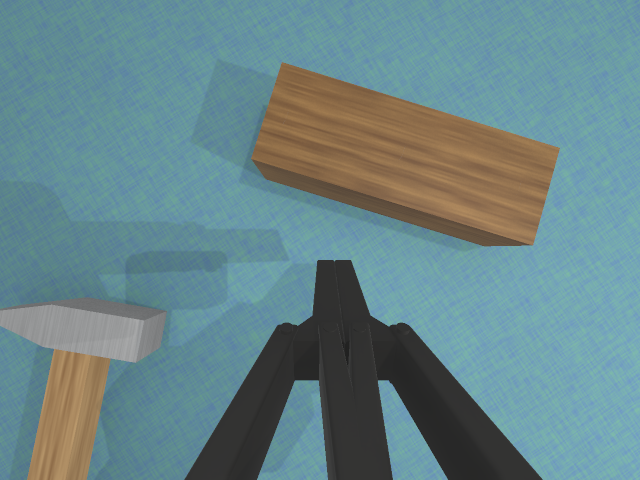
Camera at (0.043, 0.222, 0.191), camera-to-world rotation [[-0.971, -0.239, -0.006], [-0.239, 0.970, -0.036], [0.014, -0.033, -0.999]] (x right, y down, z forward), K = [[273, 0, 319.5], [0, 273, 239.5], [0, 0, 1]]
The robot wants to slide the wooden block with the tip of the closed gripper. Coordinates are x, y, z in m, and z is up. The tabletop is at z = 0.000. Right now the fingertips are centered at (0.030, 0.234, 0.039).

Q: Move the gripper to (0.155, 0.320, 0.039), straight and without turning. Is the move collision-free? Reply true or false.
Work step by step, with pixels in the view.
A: Path of the gripper's tip: (333, 274) to (70, 375)
Height above the table: 0.039 m to 0.039 m
Nothing is in the way.
Answer: true

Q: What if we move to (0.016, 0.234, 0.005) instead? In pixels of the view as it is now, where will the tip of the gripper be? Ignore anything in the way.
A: (350, 274)

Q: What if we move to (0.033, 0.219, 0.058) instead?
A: (335, 248)
